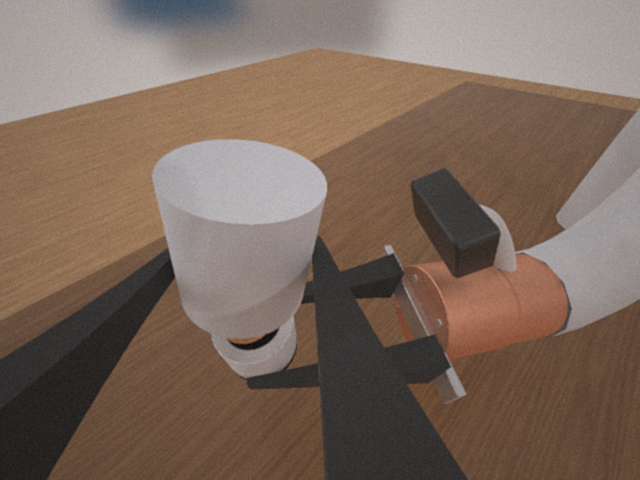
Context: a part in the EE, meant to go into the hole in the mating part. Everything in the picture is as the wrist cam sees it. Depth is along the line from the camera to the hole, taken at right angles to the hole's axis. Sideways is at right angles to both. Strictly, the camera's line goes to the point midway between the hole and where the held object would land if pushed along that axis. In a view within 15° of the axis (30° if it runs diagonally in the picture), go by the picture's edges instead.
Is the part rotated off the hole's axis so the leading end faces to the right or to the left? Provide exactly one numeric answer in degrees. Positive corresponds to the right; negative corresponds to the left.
-13.4
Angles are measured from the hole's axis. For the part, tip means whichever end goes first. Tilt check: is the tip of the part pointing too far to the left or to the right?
left
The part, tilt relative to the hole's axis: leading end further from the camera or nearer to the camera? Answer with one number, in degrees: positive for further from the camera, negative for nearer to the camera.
-2.2
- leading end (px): [245, 319]
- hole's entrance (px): [252, 321]
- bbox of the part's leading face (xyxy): [217, 297, 271, 343]
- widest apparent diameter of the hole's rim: 57 px
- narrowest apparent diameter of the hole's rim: 48 px
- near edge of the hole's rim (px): [263, 344]
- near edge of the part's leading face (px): [255, 340]
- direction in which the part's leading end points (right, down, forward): [-0.18, 0.74, 0.65]
